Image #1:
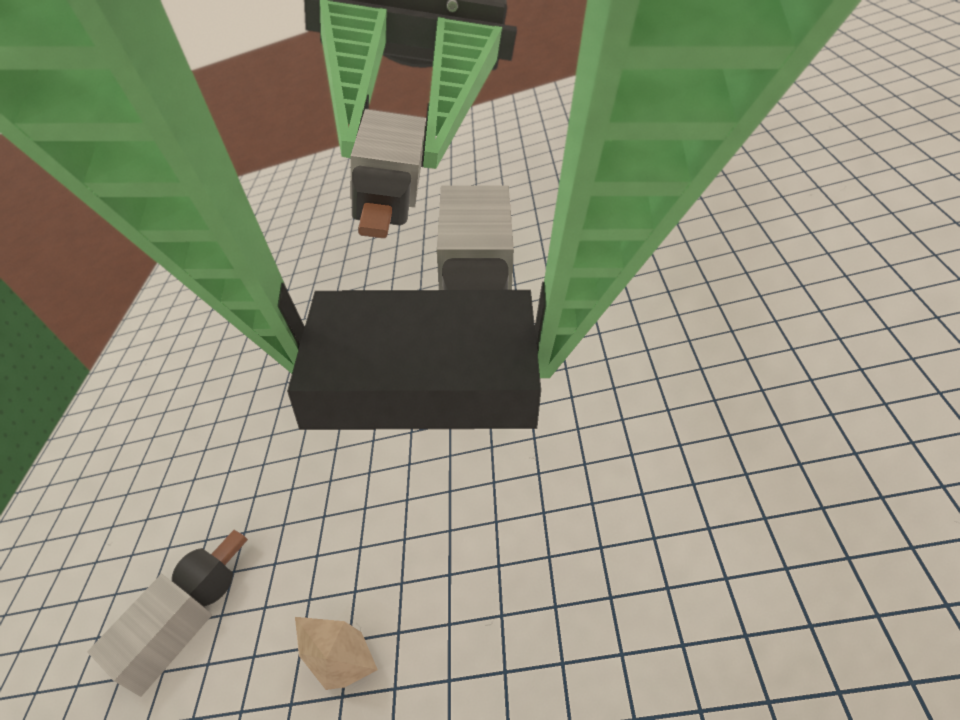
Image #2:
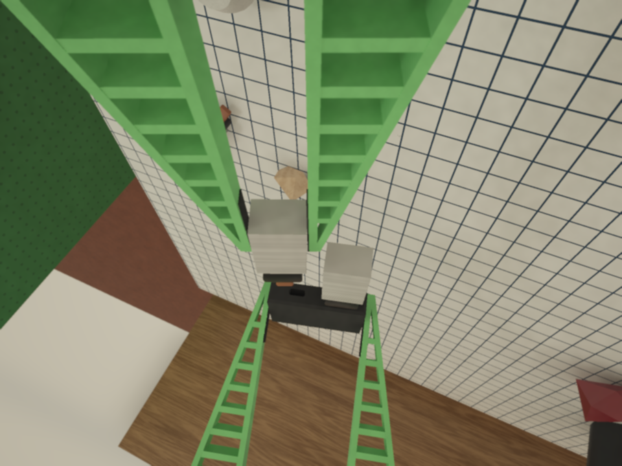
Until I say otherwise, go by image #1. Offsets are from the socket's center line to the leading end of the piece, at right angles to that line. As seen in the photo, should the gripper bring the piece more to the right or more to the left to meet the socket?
It should bring it more to the right.

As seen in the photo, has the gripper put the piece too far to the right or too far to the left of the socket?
It has put it too far to the left.

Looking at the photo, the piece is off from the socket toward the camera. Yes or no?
Yes
